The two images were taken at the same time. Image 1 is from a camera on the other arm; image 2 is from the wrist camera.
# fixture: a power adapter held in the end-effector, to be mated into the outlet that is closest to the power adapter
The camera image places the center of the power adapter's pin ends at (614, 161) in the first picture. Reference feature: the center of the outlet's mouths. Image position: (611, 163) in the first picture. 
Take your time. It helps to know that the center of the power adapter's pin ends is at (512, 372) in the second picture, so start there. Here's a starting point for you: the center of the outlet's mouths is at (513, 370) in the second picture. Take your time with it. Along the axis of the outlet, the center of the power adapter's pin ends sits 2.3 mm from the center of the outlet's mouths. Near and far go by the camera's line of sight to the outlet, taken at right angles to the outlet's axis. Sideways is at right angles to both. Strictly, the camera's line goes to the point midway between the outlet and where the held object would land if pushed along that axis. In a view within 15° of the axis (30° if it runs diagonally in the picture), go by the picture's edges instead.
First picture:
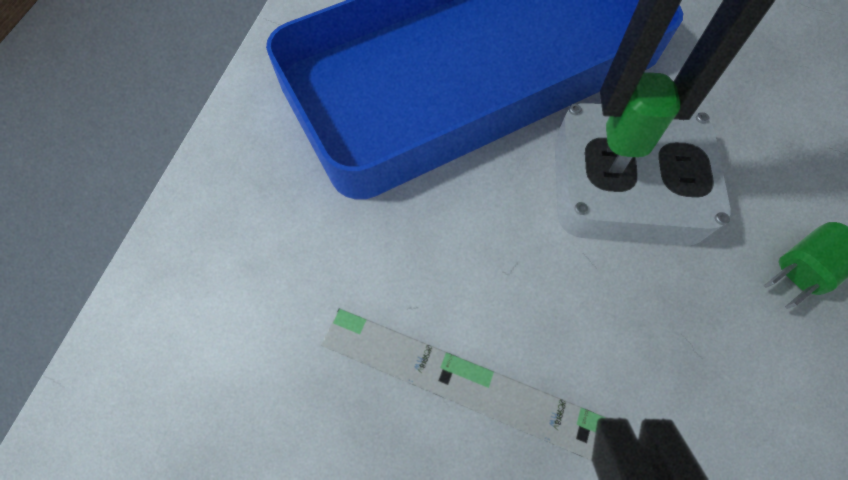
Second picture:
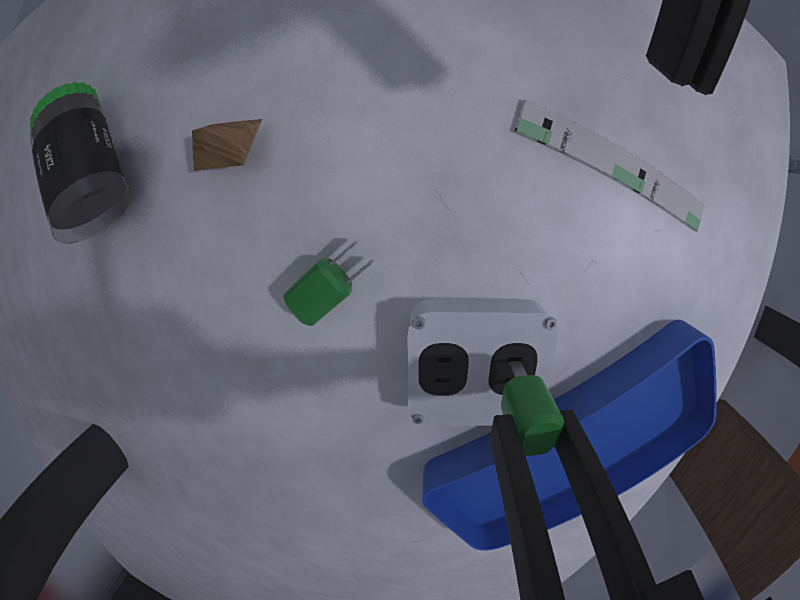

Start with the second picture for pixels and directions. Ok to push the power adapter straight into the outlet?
Not yet. Tilt the power adapter's tail end 3° towards the camera, pivoting on its leading end. Move the power adapter 0.7 mm right. Then push it straight in.

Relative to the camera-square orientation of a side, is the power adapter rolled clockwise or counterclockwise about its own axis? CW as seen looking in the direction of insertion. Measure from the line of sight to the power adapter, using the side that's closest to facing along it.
Clockwise

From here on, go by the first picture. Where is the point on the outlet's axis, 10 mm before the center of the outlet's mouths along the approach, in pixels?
(618, 152)

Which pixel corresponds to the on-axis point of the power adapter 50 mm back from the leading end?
(655, 89)

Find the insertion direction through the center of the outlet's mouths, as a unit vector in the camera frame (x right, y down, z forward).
[0.00, 0.40, 0.92]

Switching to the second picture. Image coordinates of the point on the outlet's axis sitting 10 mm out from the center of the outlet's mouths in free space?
(517, 380)

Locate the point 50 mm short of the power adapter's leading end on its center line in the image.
(540, 439)

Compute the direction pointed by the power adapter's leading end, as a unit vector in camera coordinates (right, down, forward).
[0.05, -0.36, 0.93]

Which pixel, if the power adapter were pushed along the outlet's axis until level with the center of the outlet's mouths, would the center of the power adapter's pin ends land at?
(511, 370)

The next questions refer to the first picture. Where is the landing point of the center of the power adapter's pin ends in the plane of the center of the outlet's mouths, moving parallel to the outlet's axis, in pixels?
(612, 164)

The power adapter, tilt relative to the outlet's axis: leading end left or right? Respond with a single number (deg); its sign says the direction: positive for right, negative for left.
3

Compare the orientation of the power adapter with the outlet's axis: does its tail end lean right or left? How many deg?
Left, 3°
